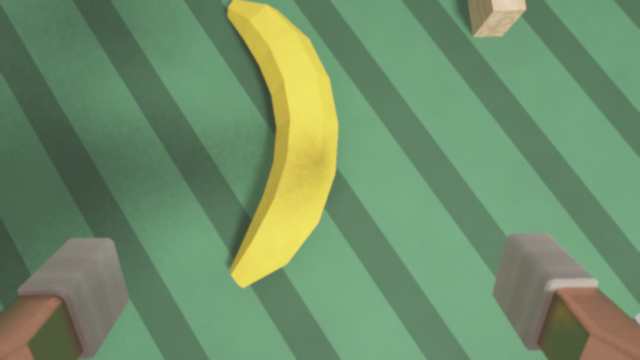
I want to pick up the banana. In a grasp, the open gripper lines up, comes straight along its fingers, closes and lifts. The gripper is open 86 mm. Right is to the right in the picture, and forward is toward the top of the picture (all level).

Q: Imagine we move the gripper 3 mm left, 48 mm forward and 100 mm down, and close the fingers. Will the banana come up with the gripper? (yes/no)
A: yes
